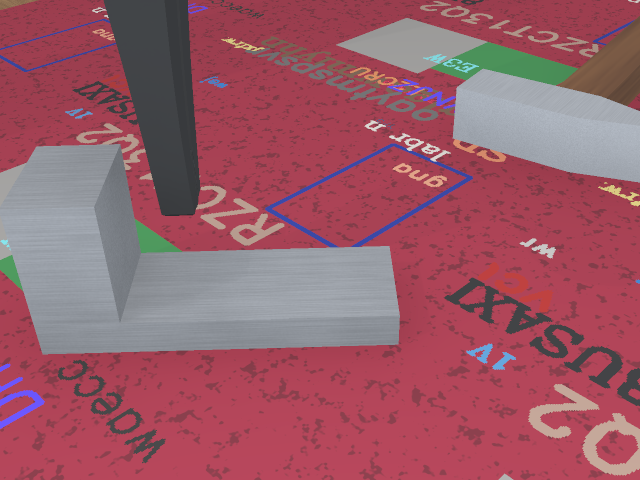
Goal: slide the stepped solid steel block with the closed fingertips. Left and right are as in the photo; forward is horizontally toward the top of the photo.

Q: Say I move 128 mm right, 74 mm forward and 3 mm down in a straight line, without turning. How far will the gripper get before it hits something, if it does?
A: All the way
